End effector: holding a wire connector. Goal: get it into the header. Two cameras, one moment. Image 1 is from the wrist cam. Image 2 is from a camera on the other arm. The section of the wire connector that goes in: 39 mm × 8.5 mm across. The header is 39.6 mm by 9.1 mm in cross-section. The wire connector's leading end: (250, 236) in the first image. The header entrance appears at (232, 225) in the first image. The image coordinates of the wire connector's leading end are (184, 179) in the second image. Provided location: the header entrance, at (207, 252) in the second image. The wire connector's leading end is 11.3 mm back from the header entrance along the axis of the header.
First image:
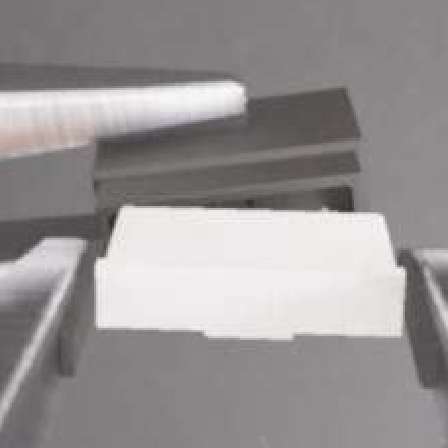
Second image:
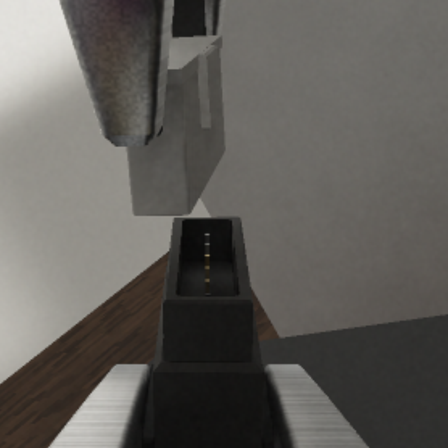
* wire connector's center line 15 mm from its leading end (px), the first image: (249, 281)
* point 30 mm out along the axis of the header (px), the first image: (234, 327)
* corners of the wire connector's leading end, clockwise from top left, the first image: (120, 205), (382, 213), (379, 265), (121, 257)
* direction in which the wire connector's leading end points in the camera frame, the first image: [0.03, -0.30, 0.95]
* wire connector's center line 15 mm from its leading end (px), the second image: (177, 86)
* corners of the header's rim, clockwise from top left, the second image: (182, 219), (231, 219), (240, 296), (175, 296)
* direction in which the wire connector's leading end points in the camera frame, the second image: [0.07, 0.94, 0.34]
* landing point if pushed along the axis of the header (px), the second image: (185, 246)
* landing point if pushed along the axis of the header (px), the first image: (248, 202)
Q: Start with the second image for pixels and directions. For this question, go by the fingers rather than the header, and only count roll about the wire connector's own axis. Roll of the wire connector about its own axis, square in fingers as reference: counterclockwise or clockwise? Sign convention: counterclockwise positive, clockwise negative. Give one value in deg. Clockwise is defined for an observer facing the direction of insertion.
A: 0
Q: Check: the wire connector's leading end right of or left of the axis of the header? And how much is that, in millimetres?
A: 3.6 mm left
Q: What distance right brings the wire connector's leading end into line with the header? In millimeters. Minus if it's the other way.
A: 3.6
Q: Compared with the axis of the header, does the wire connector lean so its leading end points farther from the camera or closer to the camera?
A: farther
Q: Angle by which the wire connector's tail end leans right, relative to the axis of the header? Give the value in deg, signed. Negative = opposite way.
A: -3
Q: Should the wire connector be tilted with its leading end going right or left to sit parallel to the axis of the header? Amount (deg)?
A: 3 degrees left
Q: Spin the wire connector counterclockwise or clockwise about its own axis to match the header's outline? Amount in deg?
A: 9 degrees counterclockwise
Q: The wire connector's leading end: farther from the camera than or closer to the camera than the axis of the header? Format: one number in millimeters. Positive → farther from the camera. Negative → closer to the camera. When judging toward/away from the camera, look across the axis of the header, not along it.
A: 3.2
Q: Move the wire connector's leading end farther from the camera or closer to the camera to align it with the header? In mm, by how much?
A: 3.2 mm closer
